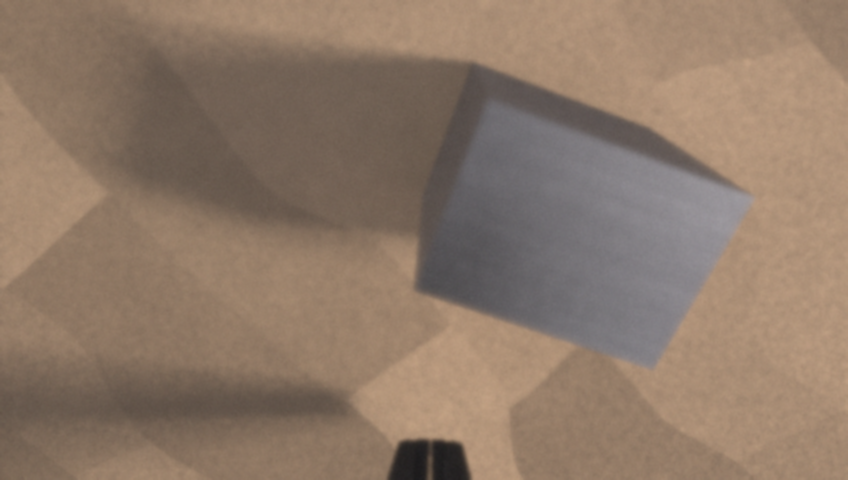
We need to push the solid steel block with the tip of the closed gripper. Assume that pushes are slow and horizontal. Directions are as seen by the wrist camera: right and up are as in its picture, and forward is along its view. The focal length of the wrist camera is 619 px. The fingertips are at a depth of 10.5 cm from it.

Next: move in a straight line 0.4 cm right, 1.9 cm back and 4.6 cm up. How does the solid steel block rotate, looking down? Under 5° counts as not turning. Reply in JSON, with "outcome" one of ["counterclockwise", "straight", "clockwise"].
{"outcome": "clockwise"}
